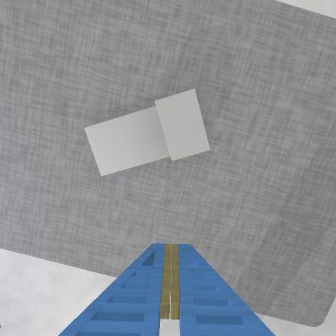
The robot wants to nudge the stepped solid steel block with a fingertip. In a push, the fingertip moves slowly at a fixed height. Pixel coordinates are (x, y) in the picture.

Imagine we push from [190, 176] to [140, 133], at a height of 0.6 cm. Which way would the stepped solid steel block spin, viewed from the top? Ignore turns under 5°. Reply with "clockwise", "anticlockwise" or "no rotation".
clockwise
